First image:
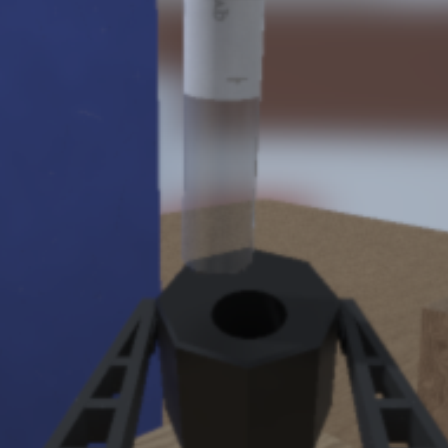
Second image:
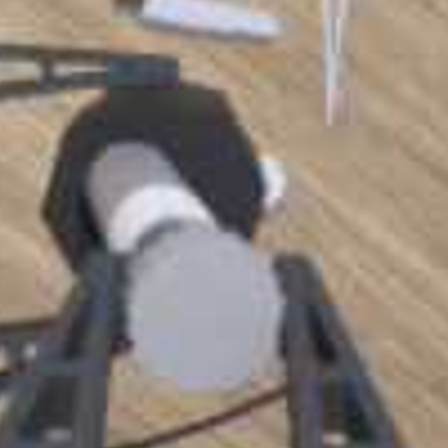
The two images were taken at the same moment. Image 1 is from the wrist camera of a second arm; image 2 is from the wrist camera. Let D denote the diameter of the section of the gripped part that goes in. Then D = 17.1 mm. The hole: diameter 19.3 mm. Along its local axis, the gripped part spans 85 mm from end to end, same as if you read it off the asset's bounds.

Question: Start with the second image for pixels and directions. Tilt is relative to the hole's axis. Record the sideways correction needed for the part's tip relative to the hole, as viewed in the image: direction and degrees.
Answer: Right, 10°

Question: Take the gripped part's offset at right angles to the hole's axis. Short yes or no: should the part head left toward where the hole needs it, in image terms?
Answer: Yes

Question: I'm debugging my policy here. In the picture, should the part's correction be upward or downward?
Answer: Downward
